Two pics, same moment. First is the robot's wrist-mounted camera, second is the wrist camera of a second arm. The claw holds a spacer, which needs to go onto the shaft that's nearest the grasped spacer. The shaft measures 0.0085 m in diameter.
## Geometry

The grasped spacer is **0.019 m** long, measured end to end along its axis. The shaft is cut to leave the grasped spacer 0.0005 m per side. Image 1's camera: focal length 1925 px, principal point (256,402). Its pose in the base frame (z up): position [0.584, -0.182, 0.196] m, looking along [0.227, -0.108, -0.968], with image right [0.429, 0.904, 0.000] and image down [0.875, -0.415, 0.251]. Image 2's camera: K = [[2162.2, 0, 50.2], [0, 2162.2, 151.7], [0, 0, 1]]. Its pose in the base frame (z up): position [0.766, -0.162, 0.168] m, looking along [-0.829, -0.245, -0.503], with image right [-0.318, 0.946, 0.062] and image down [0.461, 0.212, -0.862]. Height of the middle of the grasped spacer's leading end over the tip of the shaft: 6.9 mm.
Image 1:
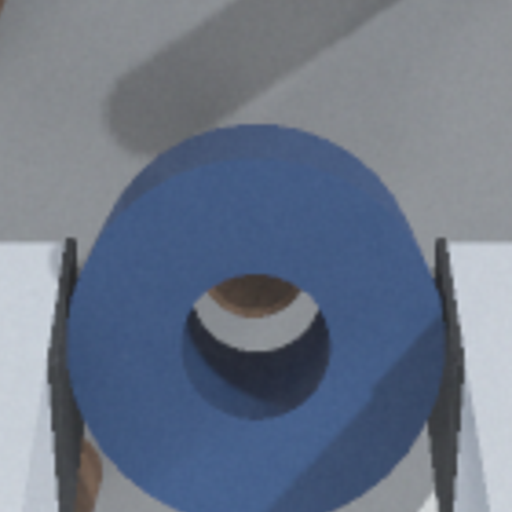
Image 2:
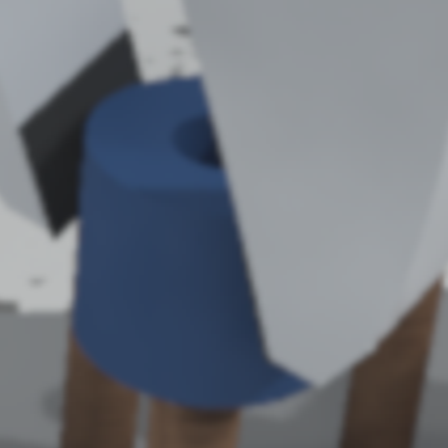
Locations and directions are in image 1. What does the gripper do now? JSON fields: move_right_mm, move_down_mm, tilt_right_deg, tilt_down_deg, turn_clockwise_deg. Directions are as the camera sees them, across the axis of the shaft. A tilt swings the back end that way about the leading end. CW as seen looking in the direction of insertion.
{"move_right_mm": -0.2, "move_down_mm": -0.3, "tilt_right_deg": 0, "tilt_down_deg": 0, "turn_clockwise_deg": 0}
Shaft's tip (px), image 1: (253,266)
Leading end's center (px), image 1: (256,288)
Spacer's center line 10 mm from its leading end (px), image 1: (256,316)
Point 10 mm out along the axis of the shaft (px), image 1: (253,292)
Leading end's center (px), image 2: (205,329)
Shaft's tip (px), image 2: (198,389)
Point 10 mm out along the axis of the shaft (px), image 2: (208,298)
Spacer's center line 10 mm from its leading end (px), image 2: (215,235)
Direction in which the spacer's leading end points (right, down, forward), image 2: [-0.06, 0.86, 0.50]
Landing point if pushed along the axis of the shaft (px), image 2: (197,391)
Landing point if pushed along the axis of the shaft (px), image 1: (256,270)
